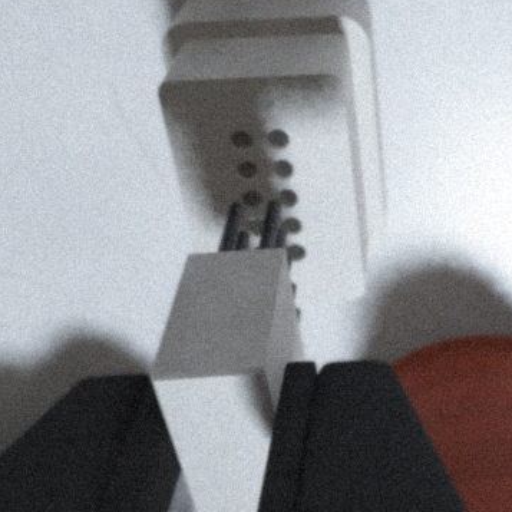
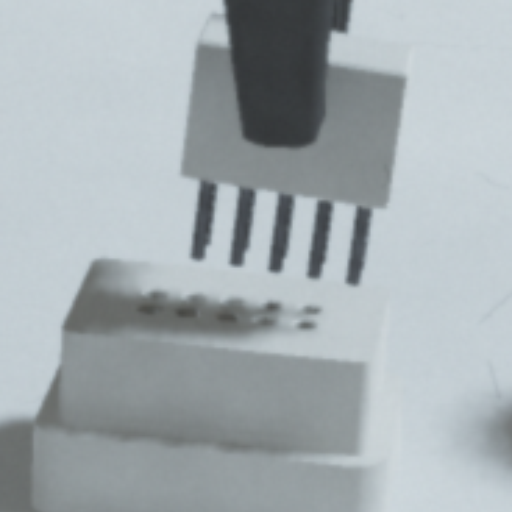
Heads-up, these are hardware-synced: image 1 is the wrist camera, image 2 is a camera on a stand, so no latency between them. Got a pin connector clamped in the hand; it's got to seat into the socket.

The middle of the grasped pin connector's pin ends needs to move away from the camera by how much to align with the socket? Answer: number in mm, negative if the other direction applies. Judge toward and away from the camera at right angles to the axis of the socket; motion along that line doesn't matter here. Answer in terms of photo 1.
-3.8
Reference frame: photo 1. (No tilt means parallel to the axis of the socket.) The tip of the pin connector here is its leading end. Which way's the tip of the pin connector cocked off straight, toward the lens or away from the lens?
Toward
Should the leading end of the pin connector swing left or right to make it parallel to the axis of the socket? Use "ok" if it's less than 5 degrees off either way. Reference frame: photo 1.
ok
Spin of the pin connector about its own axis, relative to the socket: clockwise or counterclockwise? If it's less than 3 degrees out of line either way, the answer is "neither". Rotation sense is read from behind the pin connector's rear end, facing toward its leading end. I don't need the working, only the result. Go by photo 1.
neither
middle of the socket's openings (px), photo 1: (269, 199)
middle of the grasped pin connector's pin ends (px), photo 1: (267, 262)
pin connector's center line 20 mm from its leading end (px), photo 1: (231, 441)
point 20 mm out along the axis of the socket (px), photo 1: (231, 345)
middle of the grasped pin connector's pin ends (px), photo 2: (277, 263)
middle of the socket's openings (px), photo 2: (229, 308)
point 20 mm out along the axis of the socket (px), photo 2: (242, 100)
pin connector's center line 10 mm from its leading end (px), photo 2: (291, 159)
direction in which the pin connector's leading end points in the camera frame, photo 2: [-0.15, 0.93, 0.32]
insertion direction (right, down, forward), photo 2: [-0.09, 0.94, 0.33]
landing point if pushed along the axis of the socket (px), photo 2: (274, 313)
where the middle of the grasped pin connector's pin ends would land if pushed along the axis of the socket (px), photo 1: (274, 231)
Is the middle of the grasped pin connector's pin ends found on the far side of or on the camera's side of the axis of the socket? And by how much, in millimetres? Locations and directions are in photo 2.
camera's side, 0.5 mm
